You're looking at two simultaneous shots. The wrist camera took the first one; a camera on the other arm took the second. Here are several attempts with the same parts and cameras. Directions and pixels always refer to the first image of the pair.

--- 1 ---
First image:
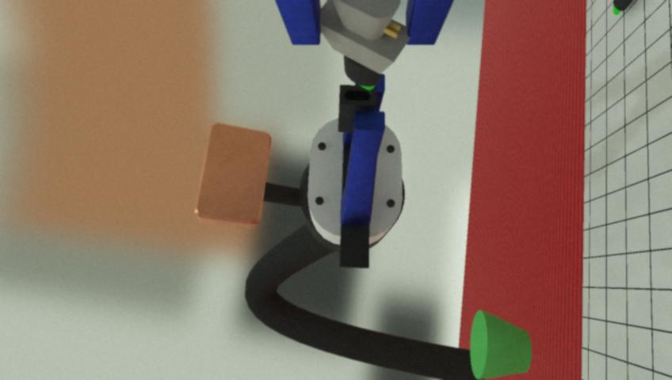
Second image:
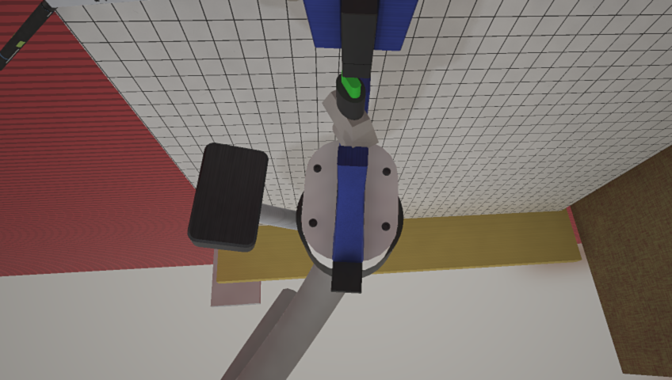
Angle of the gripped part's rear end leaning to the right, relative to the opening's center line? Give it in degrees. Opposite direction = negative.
-4
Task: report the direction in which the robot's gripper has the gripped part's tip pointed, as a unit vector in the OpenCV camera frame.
[0.04, 0.26, 0.96]

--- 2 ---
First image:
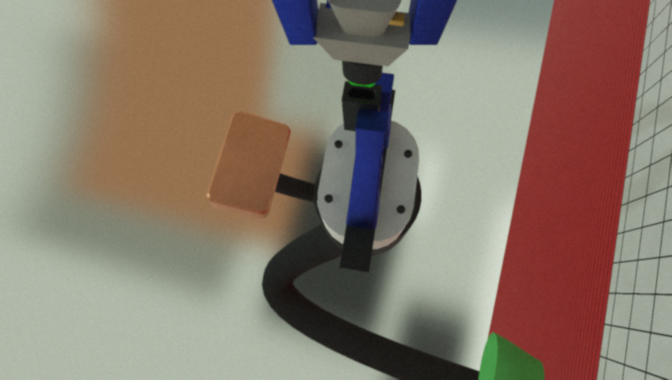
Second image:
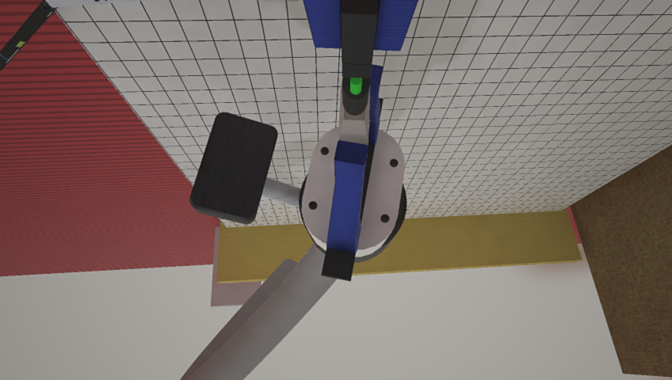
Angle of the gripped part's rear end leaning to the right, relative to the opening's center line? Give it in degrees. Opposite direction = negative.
0
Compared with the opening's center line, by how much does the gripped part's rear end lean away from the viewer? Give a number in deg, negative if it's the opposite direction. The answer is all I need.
0
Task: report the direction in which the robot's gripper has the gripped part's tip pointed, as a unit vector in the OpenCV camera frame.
[0.03, 0.26, 0.97]

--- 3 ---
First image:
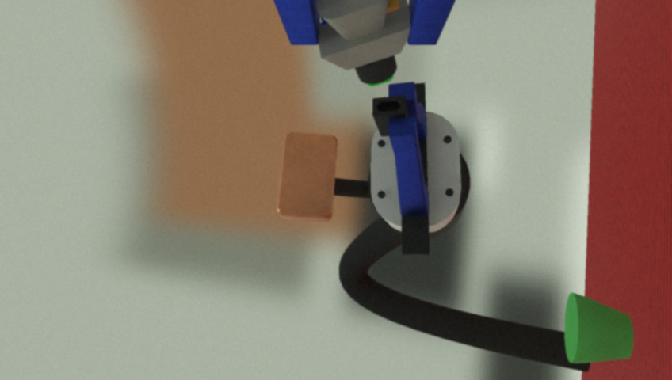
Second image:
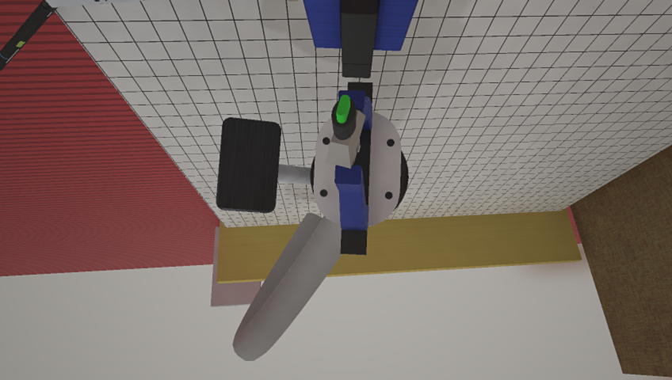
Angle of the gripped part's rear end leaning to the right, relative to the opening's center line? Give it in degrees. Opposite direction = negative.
-1
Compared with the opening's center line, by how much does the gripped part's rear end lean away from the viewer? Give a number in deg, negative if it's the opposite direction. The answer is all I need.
+3
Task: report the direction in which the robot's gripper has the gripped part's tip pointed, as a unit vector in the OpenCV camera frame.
[0.26, 0.24, 0.93]

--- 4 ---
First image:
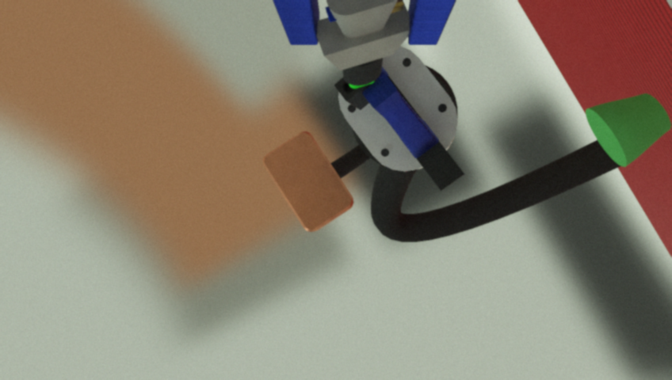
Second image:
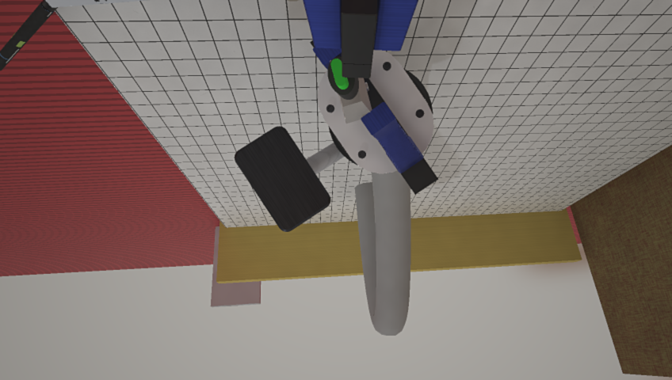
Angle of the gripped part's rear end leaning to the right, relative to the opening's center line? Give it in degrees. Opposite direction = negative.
+12
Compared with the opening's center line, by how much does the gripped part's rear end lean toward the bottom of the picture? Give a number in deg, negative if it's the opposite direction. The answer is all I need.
-20
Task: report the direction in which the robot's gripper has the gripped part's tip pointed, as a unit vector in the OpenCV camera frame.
[0.04, 0.26, 0.96]

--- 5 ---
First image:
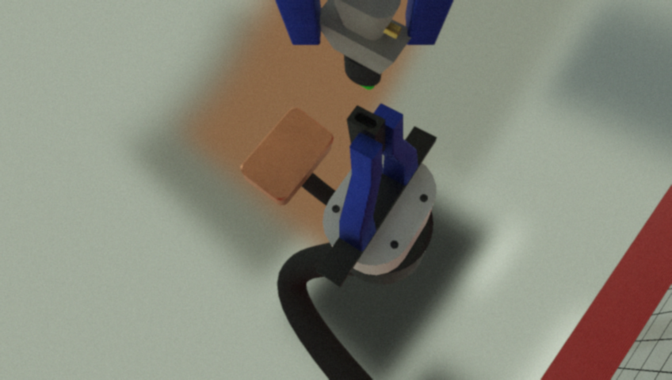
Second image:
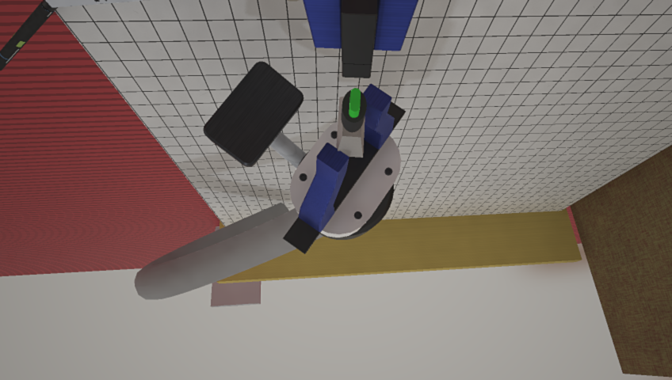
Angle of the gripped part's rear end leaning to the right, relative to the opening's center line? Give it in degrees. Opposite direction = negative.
+3
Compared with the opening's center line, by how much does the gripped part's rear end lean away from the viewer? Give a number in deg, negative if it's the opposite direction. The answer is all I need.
-6
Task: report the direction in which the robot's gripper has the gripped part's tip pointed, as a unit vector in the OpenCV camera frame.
[0.04, 0.26, 0.96]

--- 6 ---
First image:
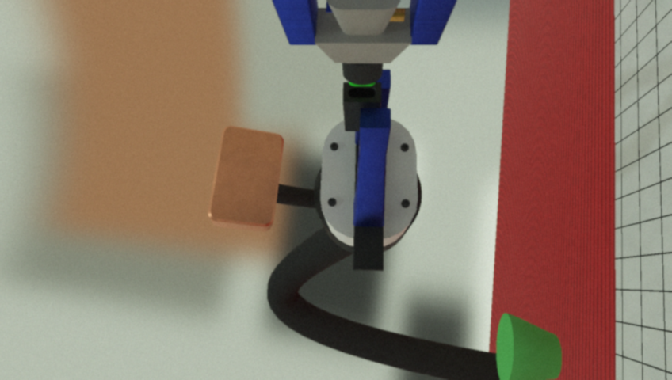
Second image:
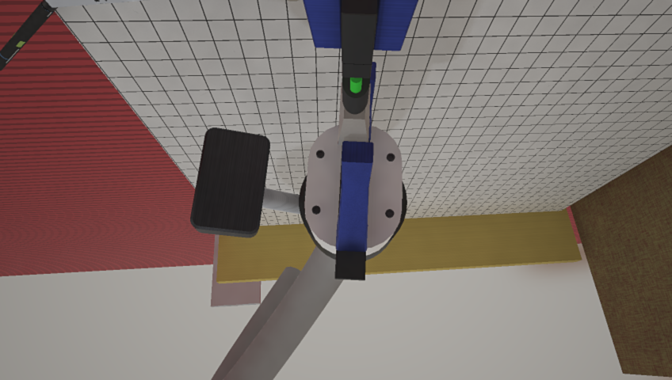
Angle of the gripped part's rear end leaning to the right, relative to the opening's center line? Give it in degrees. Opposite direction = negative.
0
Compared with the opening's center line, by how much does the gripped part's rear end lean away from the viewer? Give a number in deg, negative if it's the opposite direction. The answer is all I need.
0
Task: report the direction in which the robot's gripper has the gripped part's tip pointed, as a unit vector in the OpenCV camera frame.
[0.04, 0.26, 0.96]
